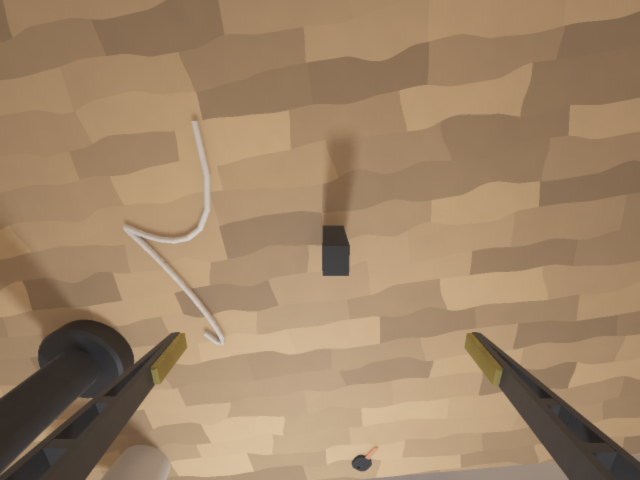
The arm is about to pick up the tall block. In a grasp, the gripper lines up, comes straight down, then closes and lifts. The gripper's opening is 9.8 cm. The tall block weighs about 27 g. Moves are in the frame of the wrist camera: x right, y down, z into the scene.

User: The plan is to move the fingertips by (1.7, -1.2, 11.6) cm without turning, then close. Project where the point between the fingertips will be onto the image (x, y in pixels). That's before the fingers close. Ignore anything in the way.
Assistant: (343, 269)

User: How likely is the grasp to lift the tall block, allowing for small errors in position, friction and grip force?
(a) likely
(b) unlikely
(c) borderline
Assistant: c

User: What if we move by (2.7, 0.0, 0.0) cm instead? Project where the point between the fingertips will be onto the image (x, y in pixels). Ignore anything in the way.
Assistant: (400, 339)

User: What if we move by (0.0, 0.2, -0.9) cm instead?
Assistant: (323, 356)
